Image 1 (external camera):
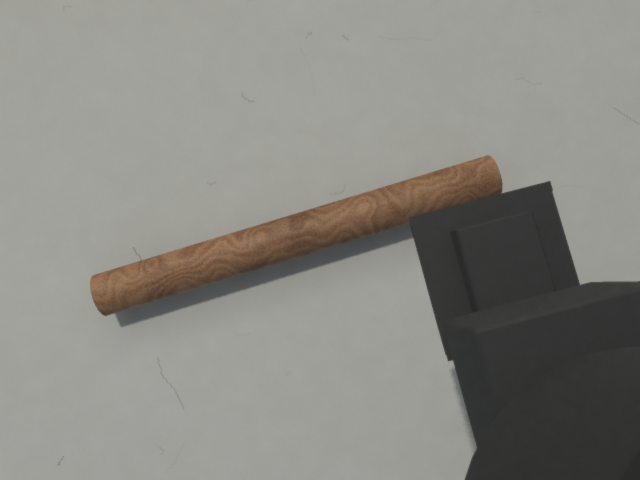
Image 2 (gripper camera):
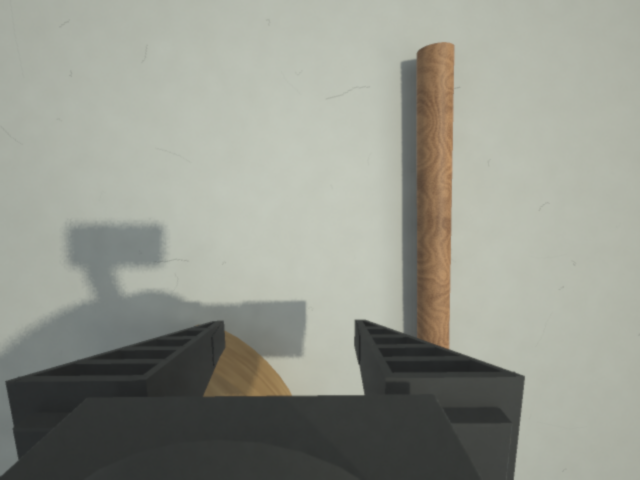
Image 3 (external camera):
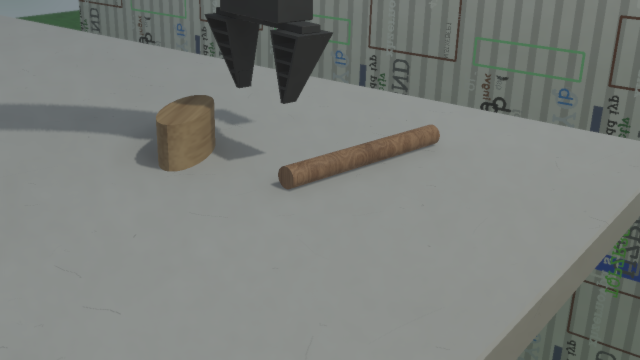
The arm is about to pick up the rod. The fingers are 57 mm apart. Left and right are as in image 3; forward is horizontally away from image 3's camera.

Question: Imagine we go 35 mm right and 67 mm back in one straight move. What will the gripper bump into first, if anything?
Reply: Nothing
